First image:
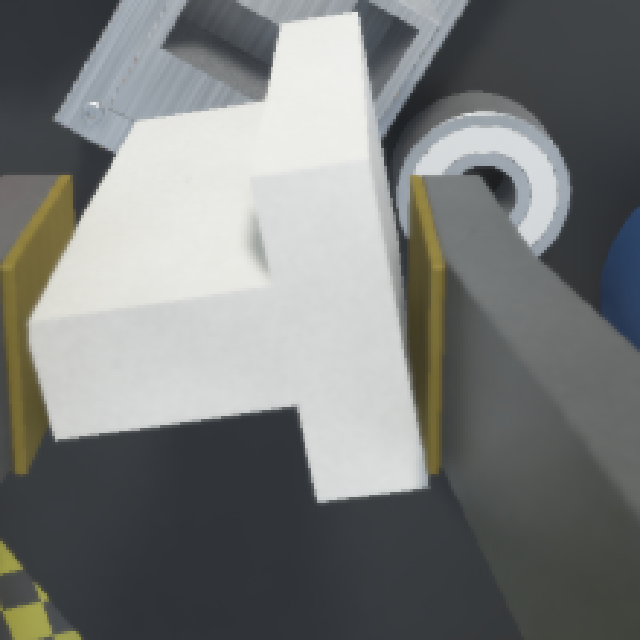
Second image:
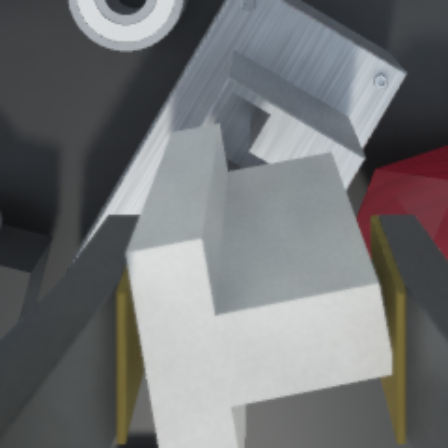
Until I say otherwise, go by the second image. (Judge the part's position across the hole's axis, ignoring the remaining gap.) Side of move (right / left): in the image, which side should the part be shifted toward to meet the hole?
Left
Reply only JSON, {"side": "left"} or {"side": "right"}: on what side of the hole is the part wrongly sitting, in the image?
{"side": "right"}
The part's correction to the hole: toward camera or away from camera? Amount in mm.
Away from camera, 5.7 mm.
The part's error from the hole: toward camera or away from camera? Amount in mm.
Toward camera, 5.7 mm.
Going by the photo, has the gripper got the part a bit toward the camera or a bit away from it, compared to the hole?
A bit toward the camera, 5.7 mm.
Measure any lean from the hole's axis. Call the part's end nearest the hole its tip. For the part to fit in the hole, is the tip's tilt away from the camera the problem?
Yes
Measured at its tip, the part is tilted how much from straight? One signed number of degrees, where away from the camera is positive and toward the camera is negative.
+2°
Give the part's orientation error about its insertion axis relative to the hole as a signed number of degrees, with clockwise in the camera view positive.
-41°
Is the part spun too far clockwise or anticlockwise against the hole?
anticlockwise
